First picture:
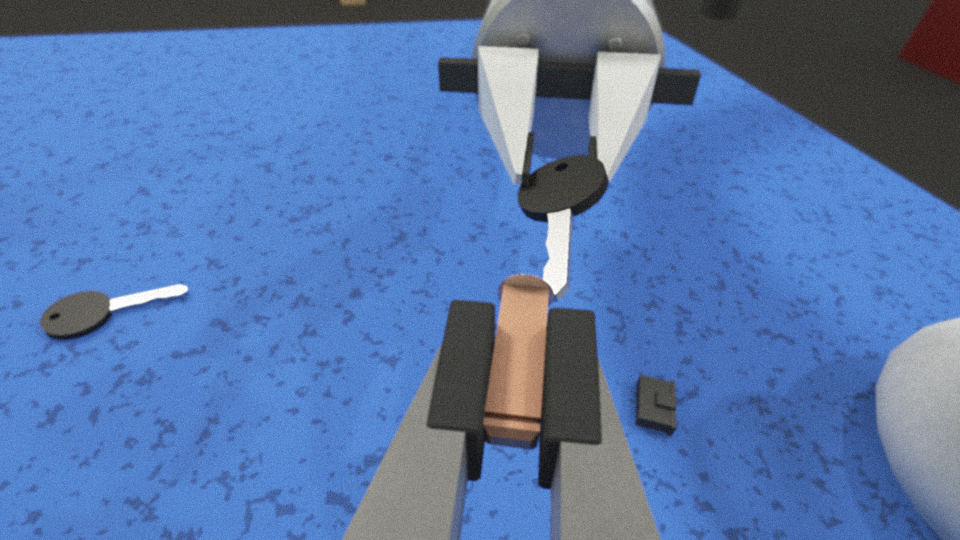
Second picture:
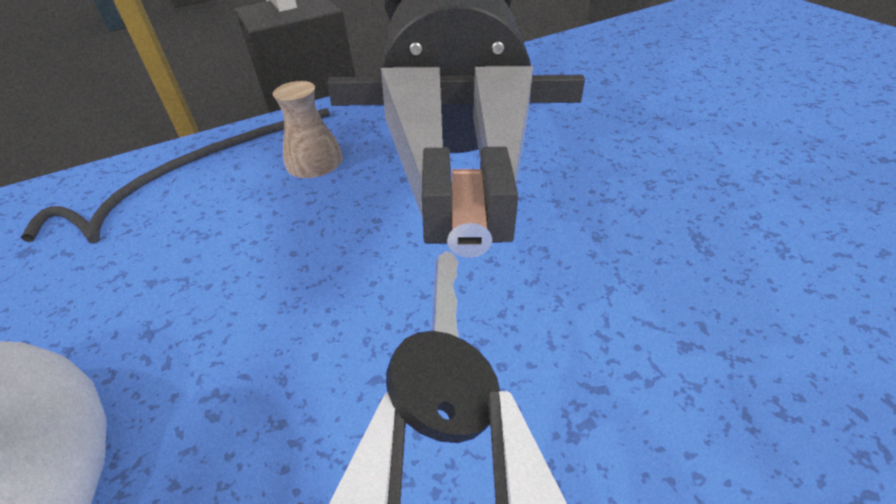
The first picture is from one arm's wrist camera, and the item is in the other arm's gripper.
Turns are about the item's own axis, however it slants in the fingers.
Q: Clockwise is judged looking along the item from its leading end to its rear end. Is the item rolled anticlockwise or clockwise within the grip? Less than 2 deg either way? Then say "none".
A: anticlockwise

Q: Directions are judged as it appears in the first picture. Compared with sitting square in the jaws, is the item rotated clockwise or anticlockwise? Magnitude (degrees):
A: anticlockwise, 23 deg
